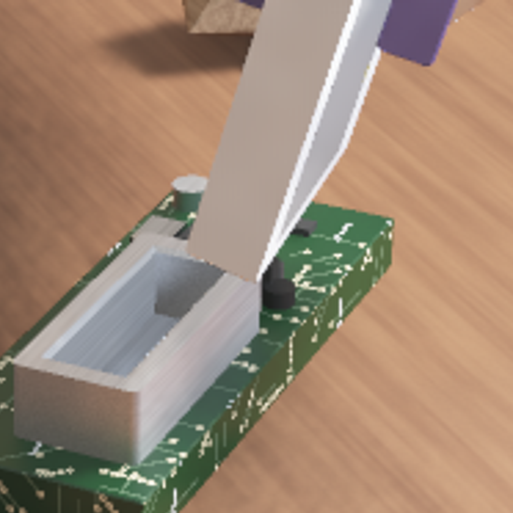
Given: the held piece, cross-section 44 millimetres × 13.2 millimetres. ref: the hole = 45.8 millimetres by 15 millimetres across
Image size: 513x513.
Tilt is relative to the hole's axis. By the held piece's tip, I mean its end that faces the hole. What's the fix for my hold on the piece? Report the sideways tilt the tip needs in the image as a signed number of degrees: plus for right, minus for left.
13°
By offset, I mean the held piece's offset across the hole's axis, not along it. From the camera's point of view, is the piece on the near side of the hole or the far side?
The near side.
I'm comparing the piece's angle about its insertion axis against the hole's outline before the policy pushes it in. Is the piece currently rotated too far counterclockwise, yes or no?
Yes.
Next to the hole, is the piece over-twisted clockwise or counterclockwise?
counterclockwise
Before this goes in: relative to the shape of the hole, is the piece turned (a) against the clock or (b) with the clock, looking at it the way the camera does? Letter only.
a
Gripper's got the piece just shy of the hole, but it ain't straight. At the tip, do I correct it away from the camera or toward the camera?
Toward
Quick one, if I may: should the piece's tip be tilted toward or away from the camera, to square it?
Toward
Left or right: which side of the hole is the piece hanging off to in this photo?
right
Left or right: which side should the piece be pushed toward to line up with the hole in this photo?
left
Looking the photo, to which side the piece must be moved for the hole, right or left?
Left
